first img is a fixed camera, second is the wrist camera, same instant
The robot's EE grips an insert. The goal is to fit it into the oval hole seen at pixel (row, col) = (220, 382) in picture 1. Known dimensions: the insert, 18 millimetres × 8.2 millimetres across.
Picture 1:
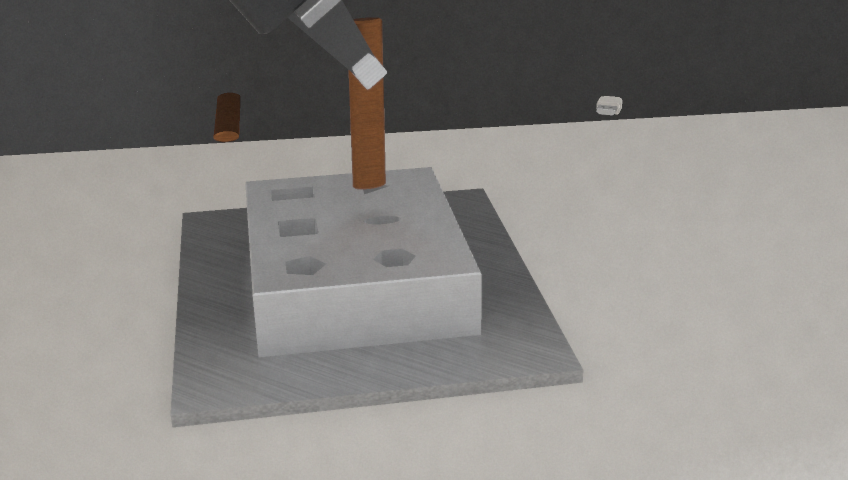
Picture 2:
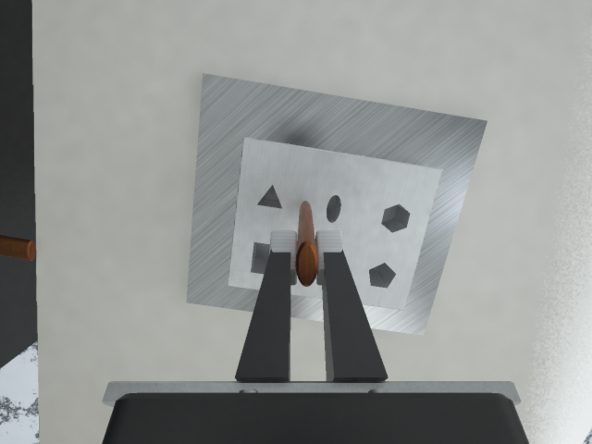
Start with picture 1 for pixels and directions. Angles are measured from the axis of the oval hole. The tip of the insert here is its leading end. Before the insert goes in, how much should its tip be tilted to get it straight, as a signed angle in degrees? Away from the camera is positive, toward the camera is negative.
+2°
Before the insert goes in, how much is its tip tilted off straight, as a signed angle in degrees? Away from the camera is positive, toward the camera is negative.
-2°
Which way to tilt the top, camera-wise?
Toward the camera.
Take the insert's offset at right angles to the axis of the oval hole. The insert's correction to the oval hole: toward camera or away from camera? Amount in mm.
Toward camera, 18.6 mm.
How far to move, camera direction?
18.6 mm toward the camera.
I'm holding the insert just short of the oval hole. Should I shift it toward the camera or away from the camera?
I should shift it toward the camera.
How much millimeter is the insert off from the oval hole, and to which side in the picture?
6.1 mm to the left
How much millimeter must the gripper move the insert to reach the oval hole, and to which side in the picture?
6.1 mm to the right
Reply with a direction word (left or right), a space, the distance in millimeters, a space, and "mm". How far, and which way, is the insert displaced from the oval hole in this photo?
left 6.1 mm
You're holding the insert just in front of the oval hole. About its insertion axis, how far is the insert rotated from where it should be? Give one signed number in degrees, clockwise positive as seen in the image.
-9°
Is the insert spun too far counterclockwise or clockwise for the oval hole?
Counterclockwise
